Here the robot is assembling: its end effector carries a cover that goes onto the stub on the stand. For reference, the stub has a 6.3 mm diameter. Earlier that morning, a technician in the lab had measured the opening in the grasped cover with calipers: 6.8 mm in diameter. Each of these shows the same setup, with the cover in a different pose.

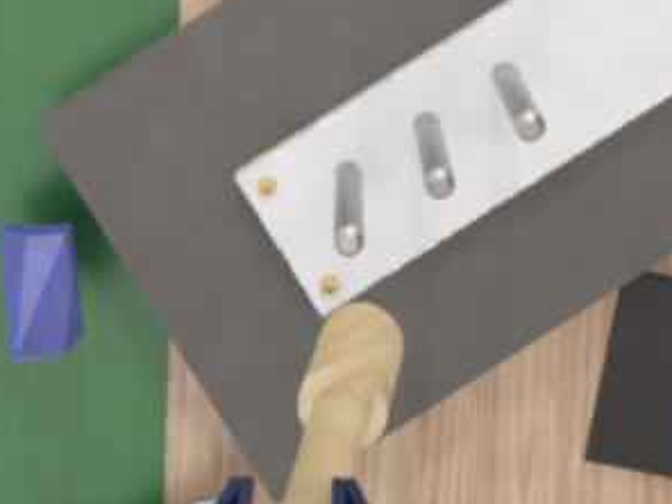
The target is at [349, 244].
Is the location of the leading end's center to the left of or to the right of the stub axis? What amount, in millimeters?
right, 2.0 mm

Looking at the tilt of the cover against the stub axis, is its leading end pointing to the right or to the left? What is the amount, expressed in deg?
right, 10.6°

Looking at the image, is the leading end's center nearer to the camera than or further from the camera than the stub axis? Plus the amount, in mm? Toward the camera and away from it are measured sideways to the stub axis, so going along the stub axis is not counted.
nearer, 1.8 mm
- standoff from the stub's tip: 44.3 mm

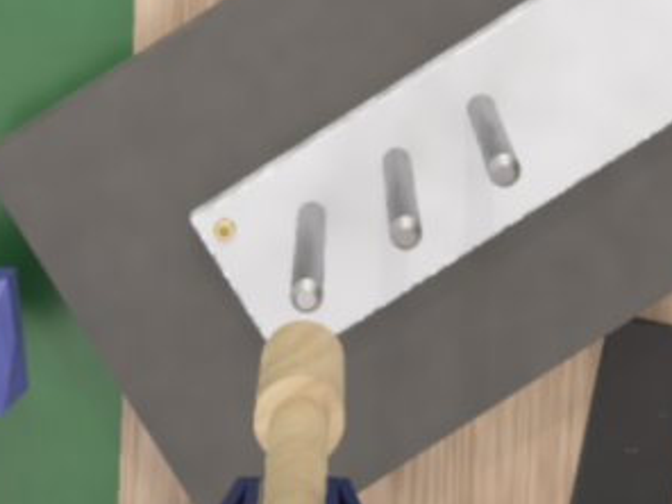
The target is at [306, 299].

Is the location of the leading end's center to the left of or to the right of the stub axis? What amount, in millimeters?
0.0 mm

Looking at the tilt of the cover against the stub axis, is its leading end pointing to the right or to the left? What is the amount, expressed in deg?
0.0°

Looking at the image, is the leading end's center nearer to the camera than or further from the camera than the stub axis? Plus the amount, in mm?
0.0 mm
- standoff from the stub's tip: 22.3 mm

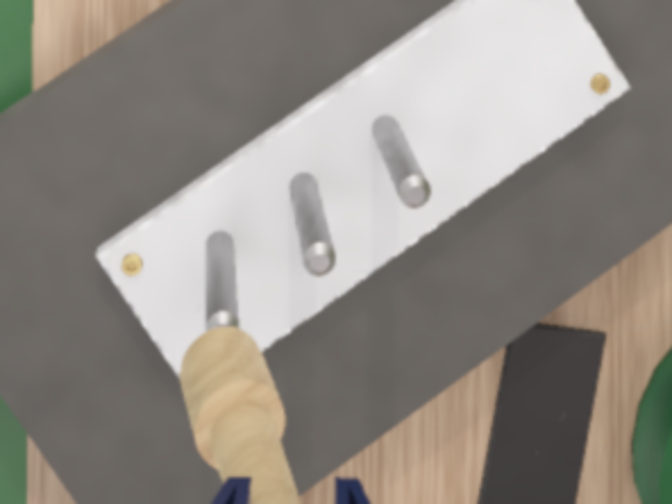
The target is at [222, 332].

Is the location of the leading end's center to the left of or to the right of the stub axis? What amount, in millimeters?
left, 0.5 mm

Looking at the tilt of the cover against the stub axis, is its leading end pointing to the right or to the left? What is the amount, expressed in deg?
left, 8.0°

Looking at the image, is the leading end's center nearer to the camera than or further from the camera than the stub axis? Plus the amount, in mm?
nearer, 5.9 mm
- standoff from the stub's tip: 25.2 mm

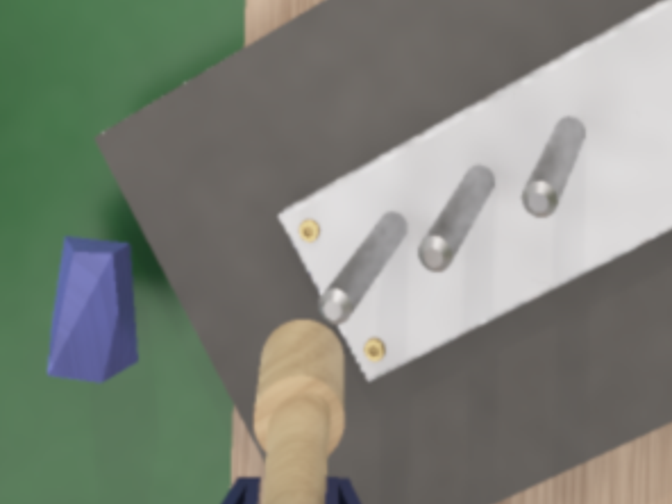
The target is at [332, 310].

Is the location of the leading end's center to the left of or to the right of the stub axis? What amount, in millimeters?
left, 0.2 mm

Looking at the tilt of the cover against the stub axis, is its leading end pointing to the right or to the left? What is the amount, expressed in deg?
left, 17.8°

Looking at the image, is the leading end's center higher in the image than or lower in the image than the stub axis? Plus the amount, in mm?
lower, 1.8 mm
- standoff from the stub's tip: 15.2 mm

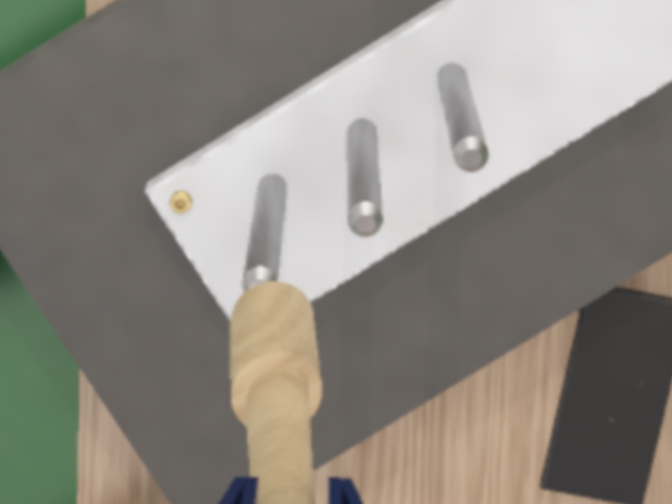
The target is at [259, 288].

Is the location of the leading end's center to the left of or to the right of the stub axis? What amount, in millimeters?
right, 2.7 mm

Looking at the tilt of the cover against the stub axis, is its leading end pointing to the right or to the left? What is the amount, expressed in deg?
left, 5.9°
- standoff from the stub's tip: 9.4 mm

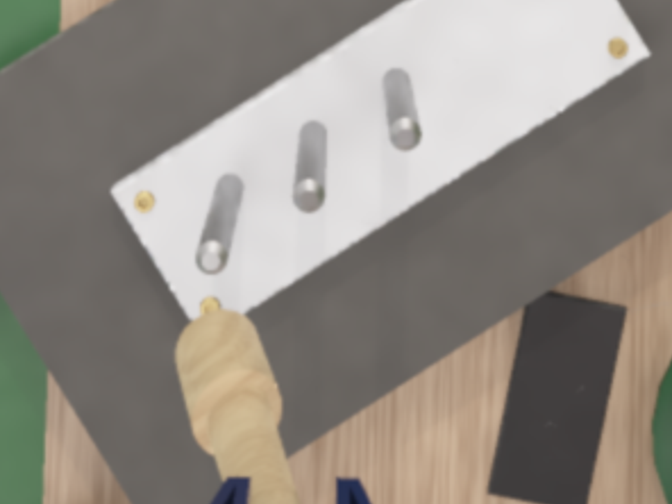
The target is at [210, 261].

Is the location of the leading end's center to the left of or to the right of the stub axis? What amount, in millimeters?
right, 4.5 mm

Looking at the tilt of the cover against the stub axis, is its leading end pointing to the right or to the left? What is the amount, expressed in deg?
left, 15.5°

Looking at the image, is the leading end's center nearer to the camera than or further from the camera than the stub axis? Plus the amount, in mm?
further, 1.8 mm
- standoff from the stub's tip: 29.2 mm

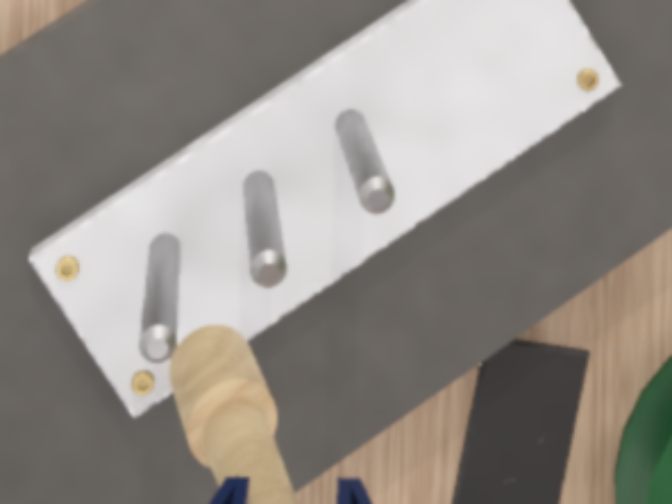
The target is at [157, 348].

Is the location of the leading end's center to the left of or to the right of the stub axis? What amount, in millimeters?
right, 8.6 mm

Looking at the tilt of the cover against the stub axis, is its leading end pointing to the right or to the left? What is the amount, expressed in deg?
left, 10.0°

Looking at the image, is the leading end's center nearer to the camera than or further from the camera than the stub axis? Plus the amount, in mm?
further, 2.4 mm
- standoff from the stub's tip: 1.3 mm

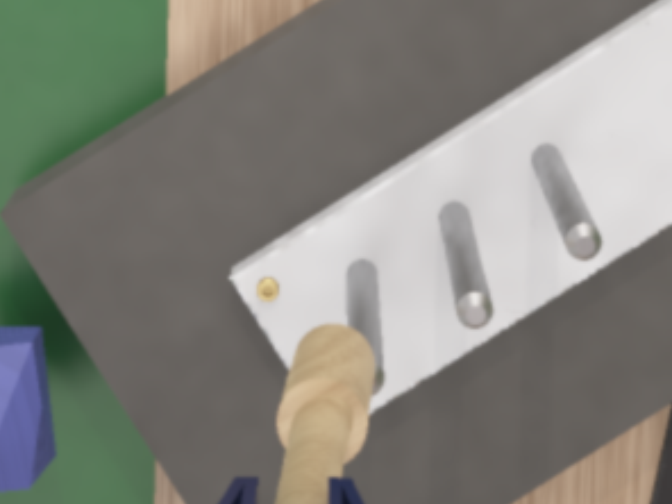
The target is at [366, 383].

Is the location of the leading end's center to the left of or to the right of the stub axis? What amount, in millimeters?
left, 5.3 mm

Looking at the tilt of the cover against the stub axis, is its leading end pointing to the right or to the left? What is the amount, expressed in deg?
right, 5.4°

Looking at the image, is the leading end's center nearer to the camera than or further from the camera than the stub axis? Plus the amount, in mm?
nearer, 4.0 mm
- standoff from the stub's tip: 1.0 mm
